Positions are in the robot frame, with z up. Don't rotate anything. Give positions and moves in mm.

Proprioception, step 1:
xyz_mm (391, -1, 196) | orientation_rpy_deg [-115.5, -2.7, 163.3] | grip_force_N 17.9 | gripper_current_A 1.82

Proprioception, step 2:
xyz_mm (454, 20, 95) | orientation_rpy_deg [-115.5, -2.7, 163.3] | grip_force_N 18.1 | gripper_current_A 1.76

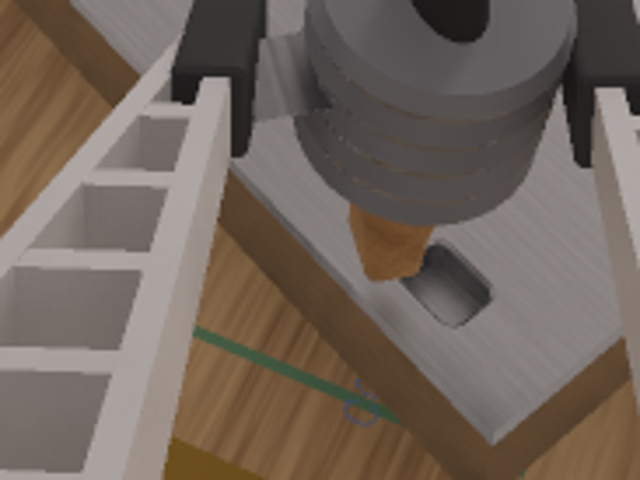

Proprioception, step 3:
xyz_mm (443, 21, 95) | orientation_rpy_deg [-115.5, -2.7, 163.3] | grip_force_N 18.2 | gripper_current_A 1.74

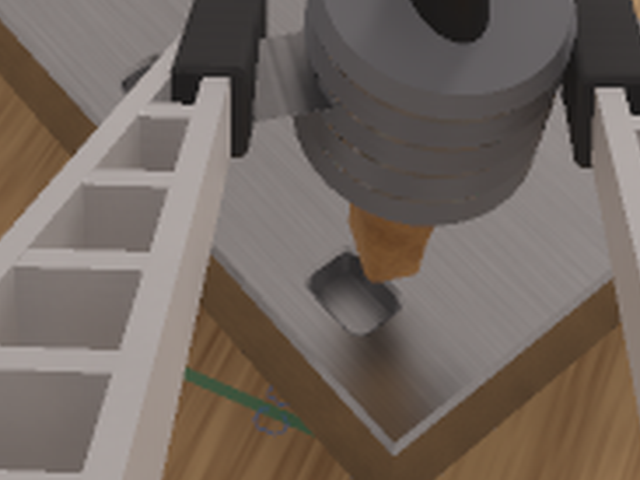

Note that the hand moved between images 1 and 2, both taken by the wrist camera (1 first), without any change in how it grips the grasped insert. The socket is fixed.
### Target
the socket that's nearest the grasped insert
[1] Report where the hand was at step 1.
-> (391, -1, 196)
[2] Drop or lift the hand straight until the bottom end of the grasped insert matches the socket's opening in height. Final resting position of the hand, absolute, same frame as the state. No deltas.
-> (443, 21, 85)
